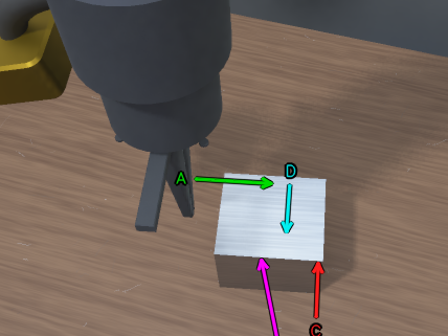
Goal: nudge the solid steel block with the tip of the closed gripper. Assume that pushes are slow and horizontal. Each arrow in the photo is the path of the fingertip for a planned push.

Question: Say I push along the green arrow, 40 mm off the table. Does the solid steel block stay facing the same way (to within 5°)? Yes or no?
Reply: No

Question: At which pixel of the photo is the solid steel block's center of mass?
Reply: (271, 234)
